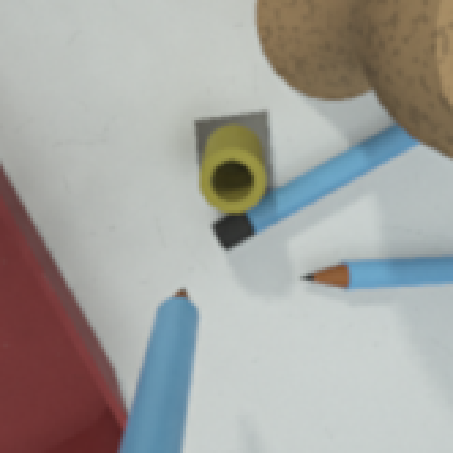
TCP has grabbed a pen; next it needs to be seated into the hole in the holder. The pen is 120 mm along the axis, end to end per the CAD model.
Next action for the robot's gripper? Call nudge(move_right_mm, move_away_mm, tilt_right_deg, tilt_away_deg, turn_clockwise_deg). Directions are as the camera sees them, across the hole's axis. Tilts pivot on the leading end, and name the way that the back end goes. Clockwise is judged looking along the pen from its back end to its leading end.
nudge(9.4, -23.0, 0, 0, 0)
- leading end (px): x=183, y=289
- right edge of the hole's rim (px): x=253, y=184
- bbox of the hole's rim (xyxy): [210, 160, 254, 202]
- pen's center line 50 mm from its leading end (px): x=163, y=389
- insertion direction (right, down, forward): [0.00, -0.28, 0.96]
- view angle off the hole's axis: 15 degrees
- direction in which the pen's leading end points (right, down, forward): [0.00, -0.28, 0.96]
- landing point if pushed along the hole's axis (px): x=190, y=250
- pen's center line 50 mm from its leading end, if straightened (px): x=163, y=389
